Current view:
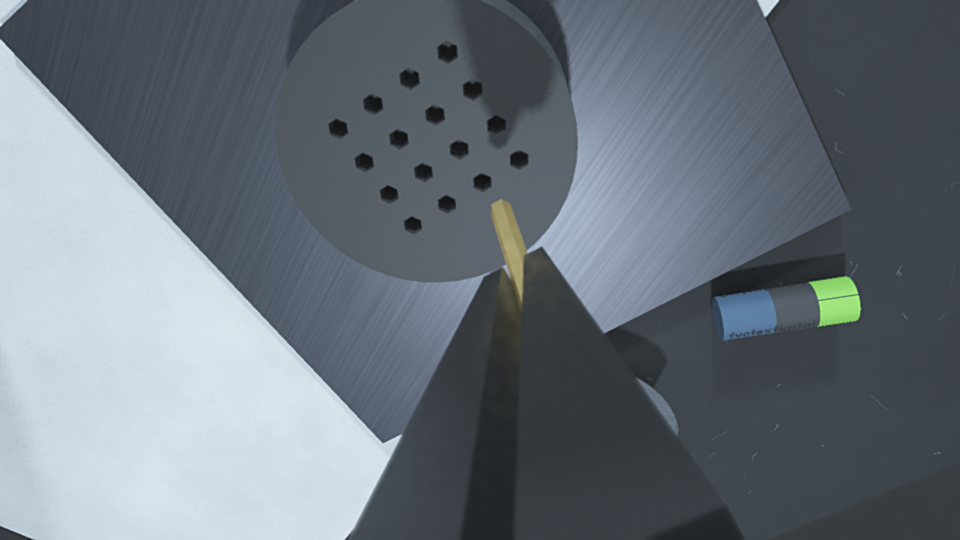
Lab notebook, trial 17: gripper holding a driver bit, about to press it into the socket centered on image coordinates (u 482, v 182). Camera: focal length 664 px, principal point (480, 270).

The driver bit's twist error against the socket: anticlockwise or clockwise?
The twist error is clockwise.
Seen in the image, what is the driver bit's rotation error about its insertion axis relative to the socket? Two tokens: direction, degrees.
clockwise 5
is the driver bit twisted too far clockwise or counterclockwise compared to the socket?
clockwise
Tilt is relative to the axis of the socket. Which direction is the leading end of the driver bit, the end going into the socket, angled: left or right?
left
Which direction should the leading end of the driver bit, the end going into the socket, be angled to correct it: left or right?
right
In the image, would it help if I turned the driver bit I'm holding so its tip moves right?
Yes
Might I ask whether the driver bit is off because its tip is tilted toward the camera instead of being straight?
Yes
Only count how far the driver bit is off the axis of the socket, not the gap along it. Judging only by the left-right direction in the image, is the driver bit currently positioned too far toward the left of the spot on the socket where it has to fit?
No
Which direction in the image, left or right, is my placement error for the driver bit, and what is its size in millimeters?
Right, 5.6 mm
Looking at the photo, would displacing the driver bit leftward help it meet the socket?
Yes
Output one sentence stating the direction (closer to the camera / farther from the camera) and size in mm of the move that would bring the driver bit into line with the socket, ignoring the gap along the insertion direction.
Move it 2.5 mm farther from the camera.
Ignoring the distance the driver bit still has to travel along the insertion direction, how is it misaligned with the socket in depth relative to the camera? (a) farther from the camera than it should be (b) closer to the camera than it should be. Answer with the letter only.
b
